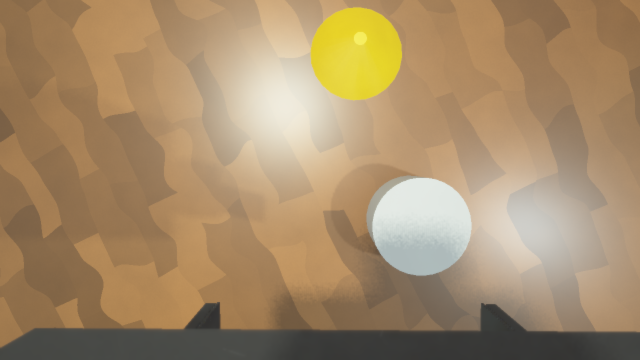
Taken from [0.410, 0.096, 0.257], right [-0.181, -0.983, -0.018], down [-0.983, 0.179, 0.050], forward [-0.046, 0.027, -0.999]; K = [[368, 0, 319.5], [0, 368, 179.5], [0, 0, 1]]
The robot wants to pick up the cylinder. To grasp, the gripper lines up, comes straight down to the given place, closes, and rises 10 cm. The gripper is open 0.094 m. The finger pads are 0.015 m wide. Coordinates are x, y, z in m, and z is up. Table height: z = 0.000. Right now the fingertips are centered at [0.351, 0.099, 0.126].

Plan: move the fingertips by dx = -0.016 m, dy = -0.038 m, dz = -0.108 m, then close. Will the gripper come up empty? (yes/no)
yes
